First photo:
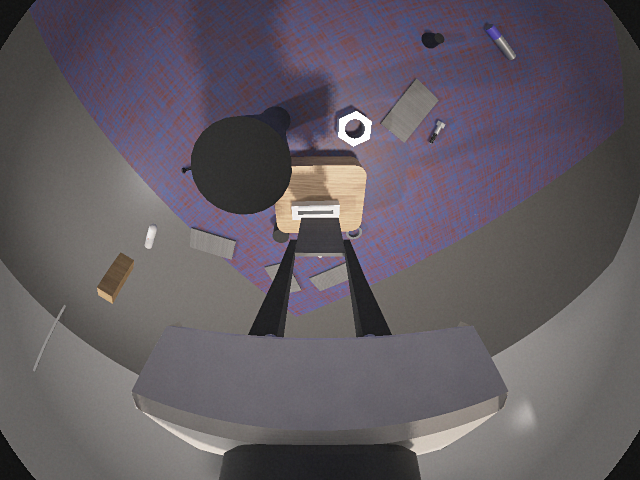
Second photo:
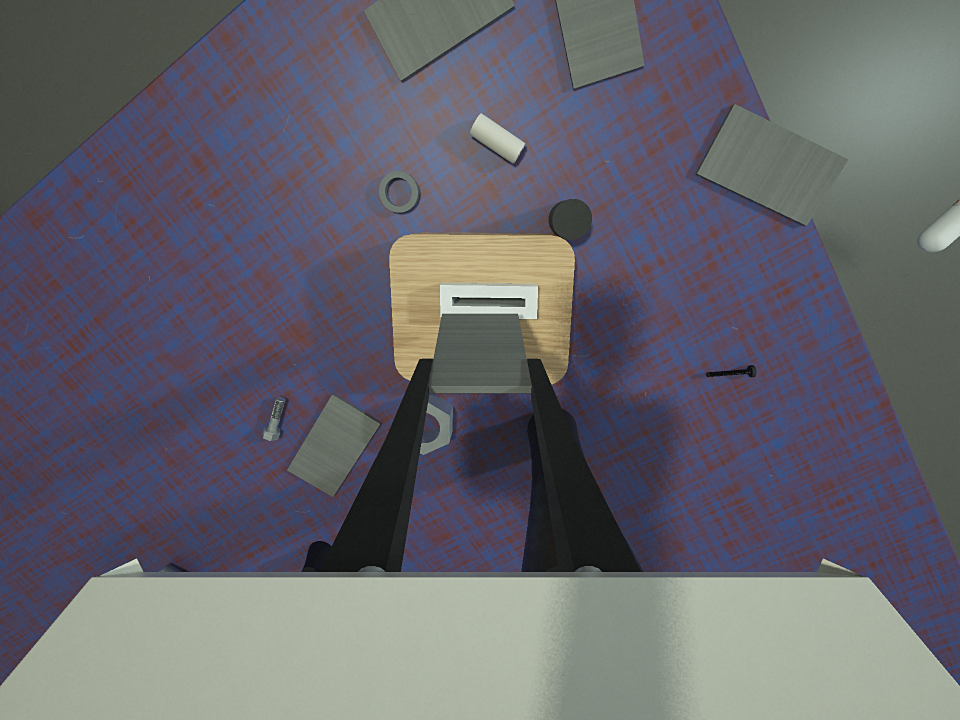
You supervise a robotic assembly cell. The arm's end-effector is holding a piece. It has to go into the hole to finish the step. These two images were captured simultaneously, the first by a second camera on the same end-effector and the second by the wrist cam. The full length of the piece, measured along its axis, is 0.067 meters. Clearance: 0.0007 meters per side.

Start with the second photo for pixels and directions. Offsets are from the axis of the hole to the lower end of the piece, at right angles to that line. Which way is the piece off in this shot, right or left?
It's off to the left.

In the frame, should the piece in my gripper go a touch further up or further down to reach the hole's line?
up

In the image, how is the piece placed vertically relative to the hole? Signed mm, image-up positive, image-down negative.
-3.7 mm

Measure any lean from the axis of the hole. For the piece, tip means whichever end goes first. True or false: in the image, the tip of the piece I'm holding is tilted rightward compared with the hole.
False

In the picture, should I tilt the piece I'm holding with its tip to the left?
No

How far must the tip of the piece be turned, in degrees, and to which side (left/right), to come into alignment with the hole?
3 degrees, right

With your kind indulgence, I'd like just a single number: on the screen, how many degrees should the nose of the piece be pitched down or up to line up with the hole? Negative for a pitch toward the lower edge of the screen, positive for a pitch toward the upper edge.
-10°
